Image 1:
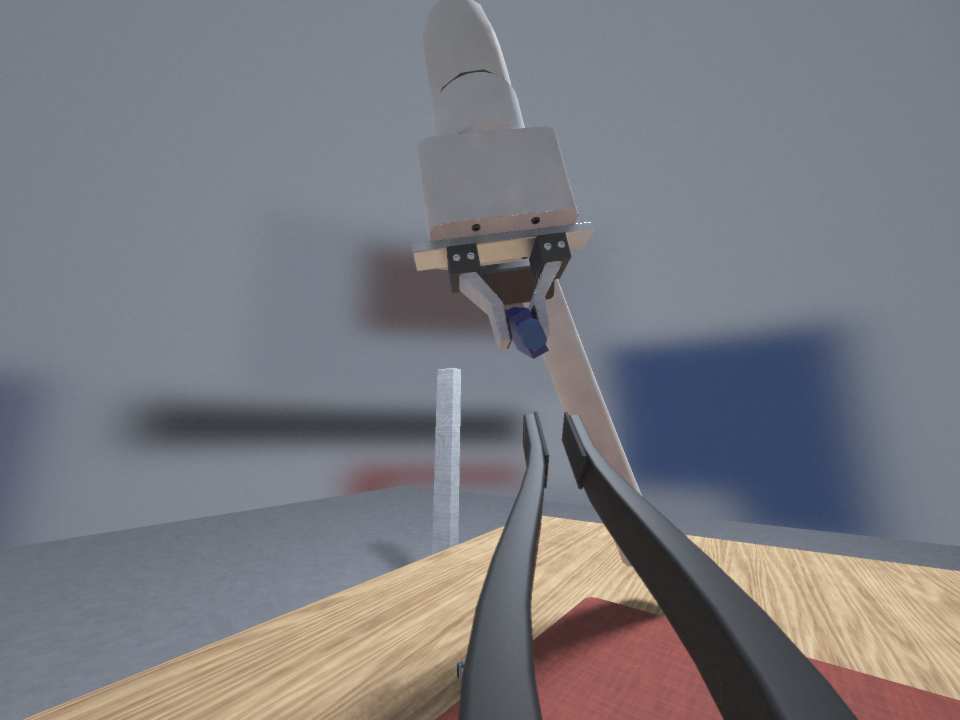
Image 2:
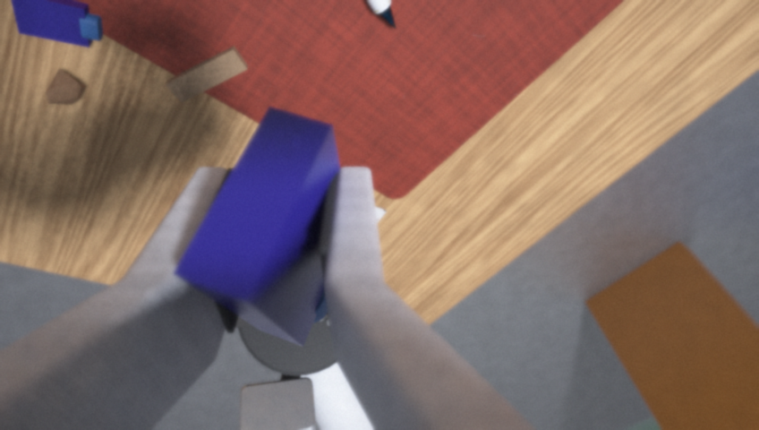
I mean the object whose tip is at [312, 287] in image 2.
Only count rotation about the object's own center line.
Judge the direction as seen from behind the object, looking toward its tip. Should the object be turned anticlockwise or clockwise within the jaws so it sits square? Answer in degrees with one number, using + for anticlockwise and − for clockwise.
20
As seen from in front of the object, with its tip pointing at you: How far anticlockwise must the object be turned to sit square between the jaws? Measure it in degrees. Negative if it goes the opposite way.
-20
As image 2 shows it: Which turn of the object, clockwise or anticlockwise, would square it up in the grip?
Anticlockwise
